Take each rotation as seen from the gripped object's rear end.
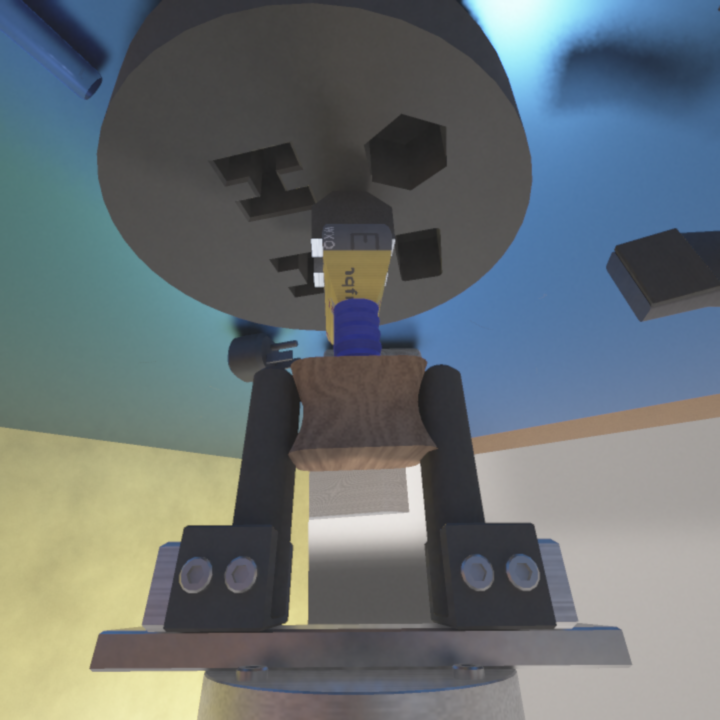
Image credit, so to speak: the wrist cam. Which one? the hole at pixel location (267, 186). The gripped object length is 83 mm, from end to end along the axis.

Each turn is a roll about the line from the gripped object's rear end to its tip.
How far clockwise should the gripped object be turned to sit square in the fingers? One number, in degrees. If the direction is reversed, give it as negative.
-3.3

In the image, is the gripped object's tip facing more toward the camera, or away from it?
Away

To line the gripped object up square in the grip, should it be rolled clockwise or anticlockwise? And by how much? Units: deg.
Anticlockwise, 3.3°
